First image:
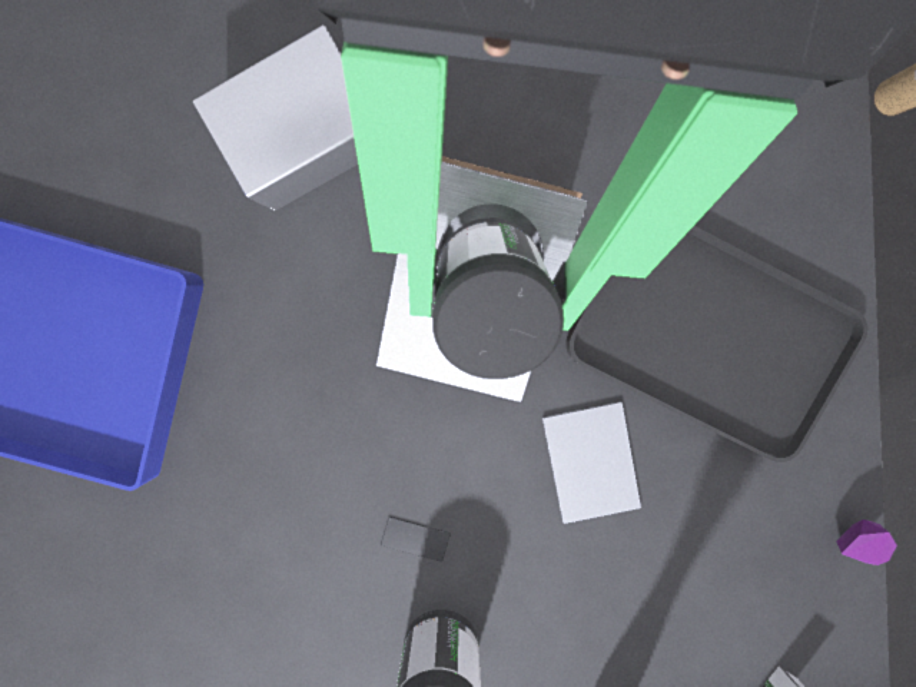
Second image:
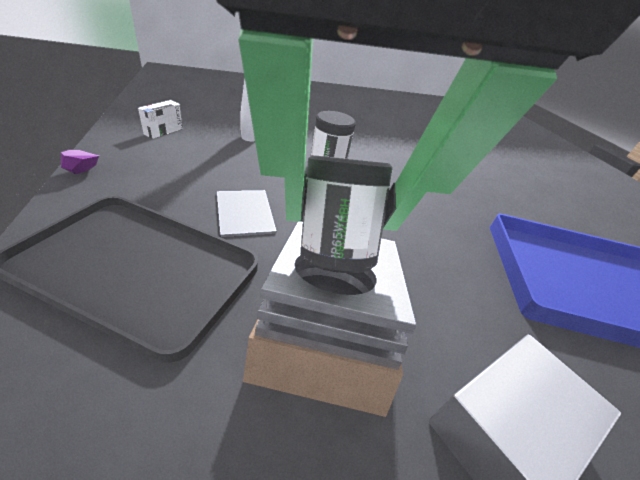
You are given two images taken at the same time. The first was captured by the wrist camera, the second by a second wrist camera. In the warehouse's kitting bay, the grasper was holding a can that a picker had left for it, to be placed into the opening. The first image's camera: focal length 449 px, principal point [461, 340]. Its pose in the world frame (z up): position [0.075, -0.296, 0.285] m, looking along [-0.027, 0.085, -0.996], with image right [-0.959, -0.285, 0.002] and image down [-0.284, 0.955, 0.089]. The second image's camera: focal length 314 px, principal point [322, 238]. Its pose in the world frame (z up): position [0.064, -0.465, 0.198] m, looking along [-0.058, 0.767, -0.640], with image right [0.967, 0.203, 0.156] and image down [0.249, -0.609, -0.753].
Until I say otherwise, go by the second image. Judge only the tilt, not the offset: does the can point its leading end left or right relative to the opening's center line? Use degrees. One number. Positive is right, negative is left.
7

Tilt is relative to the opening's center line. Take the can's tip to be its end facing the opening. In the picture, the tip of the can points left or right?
right

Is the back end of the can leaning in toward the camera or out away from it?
away

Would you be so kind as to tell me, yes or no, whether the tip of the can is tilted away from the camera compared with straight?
No

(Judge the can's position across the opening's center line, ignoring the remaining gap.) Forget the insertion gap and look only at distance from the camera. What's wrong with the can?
Too far from the camera.

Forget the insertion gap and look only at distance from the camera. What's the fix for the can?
Move it toward the camera.
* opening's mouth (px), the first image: [490, 259]
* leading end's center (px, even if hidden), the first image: [488, 267]
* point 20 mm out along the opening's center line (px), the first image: [489, 267]
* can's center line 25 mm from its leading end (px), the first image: [491, 287]
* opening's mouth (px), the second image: [335, 270]
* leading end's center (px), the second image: [338, 259]
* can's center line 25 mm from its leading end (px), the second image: [342, 222]
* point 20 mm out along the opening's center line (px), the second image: [342, 242]
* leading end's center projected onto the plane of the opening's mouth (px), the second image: [336, 268]
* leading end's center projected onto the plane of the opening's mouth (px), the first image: [488, 264]
